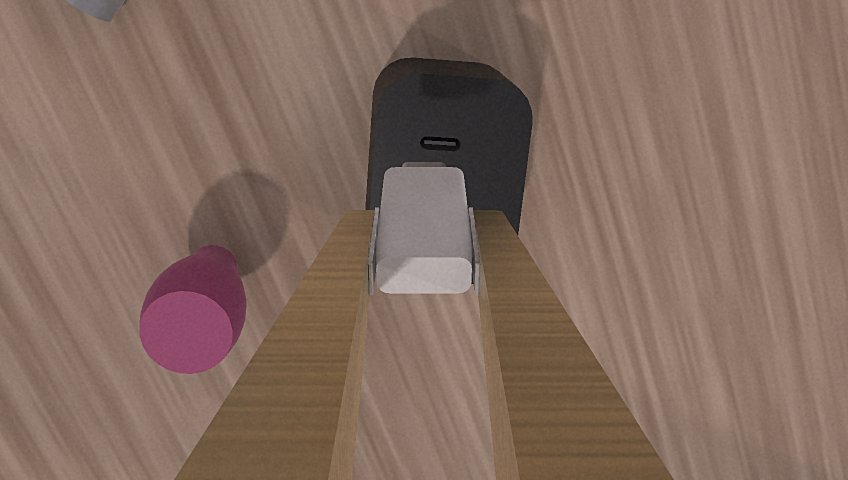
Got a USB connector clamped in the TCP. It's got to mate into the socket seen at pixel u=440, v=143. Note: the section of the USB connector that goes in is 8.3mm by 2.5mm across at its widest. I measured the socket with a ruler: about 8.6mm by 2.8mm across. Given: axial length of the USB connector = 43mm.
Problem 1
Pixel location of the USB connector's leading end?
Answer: (423, 167)
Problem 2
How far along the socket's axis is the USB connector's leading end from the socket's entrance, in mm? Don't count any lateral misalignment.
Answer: Unclear when looking along the axis: probably 8 to 27 mm. A look from the side would settle it.
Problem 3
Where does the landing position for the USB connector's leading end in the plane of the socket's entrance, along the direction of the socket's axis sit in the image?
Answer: (414, 140)
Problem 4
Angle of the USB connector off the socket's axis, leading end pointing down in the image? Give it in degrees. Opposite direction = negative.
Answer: -6
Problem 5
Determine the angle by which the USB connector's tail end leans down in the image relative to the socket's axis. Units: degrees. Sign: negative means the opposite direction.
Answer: 6
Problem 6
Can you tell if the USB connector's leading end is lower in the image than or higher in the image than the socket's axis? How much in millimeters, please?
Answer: 0.8 mm higher
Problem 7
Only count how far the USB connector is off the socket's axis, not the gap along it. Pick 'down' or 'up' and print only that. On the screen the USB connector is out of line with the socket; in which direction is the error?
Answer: up
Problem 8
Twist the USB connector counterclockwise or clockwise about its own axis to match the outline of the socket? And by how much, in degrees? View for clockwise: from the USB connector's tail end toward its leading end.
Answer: 5° clockwise
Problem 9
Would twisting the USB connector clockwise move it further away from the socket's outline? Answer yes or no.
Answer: No
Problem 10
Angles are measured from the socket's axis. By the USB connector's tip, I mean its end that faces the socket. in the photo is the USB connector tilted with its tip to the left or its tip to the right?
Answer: right
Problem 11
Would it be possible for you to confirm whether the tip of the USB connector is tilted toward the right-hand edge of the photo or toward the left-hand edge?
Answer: It is tilted toward the right-hand edge.
